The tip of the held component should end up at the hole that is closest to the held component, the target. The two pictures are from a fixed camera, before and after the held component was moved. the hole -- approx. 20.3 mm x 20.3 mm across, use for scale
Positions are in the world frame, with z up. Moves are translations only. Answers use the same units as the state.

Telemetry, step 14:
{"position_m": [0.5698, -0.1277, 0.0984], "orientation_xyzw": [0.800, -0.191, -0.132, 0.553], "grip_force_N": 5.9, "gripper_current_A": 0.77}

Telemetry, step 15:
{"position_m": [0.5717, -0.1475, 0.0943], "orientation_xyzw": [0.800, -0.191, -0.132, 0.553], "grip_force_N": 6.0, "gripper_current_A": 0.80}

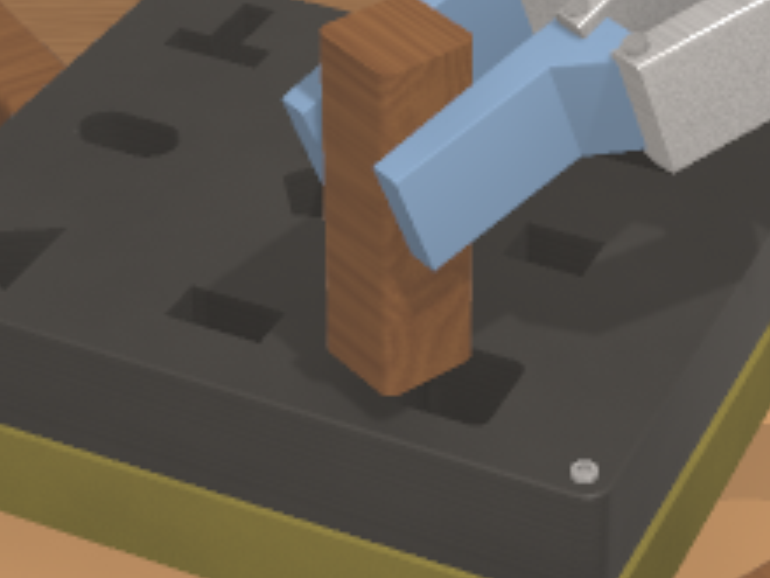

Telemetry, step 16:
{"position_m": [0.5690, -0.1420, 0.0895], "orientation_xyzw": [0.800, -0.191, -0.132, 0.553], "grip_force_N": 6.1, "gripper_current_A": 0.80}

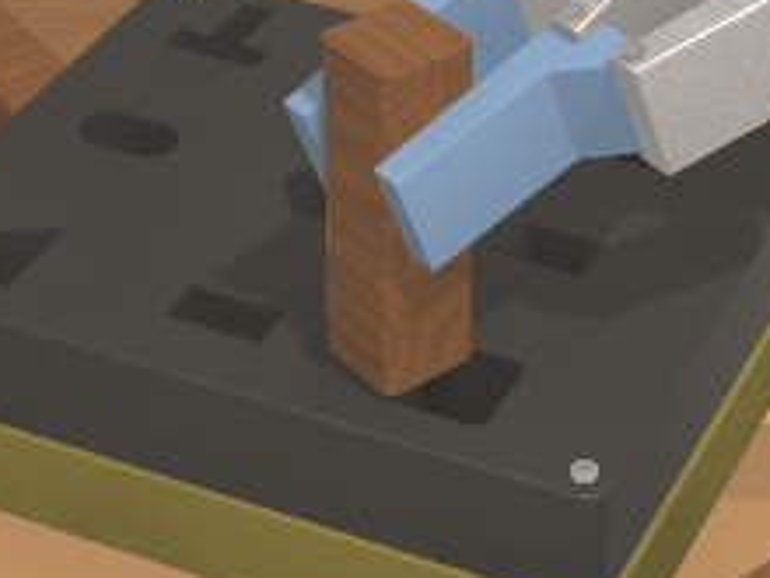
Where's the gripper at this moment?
[0.5690, -0.1420, 0.0895]
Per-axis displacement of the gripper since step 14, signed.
[-0.0008, -0.0143, -0.0089]
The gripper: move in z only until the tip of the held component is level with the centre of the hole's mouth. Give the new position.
[0.5690, -0.1420, 0.0865]
